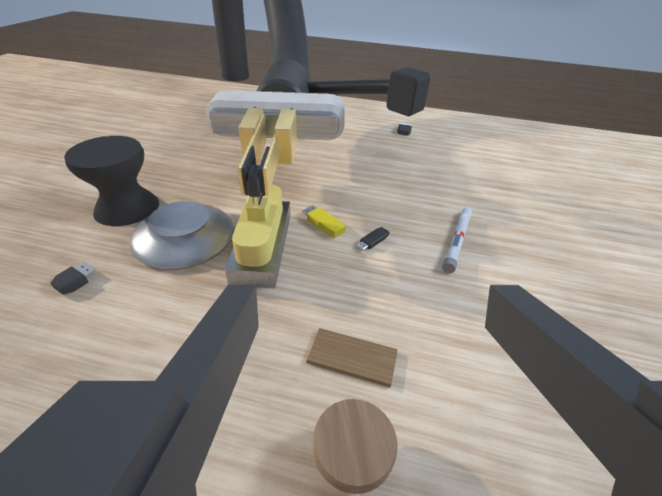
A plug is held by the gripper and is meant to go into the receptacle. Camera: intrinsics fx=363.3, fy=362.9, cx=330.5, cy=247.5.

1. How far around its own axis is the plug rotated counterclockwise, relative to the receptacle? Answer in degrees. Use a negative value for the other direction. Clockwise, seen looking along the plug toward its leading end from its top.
1.0
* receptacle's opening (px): (258, 199)
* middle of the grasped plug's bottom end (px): (256, 199)
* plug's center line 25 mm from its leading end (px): (254, 171)
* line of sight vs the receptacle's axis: 55.9°
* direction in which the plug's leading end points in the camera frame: [-0.08, 0.72, 0.69]
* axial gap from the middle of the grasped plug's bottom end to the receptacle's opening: 1.3 mm
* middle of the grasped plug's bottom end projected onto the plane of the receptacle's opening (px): (257, 201)
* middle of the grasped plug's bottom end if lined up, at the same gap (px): (258, 197)
